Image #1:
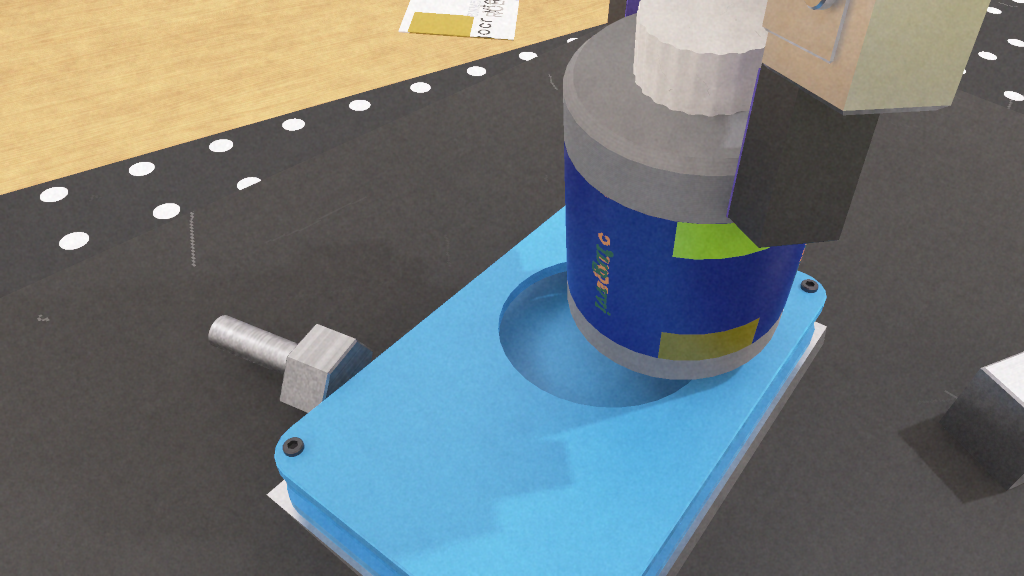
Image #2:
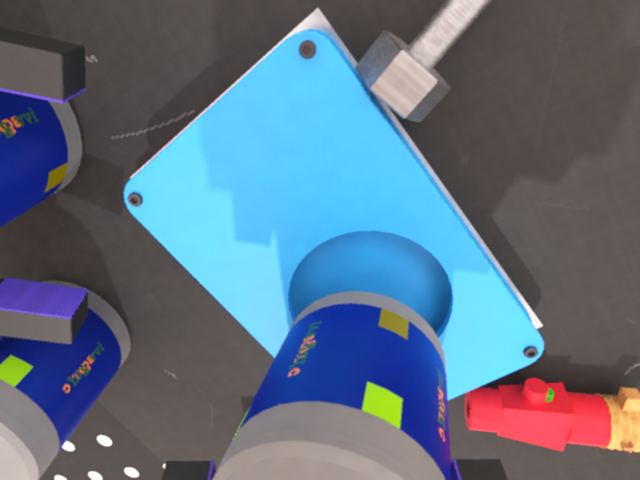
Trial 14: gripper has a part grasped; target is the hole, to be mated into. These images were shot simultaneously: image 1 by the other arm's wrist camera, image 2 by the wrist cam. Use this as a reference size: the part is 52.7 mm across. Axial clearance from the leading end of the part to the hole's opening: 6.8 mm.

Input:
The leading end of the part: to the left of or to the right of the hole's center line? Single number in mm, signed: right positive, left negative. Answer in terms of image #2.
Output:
-1.7
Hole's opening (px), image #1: (603, 325)
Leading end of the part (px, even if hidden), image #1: (671, 296)
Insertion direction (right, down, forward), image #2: [0.11, -0.45, 0.88]
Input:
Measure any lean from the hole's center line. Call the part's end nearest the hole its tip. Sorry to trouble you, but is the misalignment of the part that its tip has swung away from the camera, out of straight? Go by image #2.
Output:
Yes
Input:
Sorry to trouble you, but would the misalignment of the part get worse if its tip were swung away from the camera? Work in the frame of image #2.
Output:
Yes
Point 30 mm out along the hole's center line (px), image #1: (611, 231)
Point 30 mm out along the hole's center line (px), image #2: (369, 367)
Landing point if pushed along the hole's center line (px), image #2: (363, 345)
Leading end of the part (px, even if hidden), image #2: (363, 358)
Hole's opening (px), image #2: (368, 304)
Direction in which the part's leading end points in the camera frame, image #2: [0.24, -0.36, 0.90]
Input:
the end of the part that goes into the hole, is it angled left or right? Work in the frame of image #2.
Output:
right
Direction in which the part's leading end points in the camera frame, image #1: [0.07, 0.64, 0.77]
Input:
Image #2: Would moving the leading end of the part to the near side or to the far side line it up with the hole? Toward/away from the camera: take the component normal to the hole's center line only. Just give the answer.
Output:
Near side
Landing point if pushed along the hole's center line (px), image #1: (668, 315)
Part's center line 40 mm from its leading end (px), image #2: (342, 452)
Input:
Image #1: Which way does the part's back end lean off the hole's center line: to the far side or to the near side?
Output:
Near side
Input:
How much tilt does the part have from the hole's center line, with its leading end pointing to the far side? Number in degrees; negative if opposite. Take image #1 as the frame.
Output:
9
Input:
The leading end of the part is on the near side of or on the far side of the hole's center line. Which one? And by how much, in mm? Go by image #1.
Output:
Far side, 6.8 mm
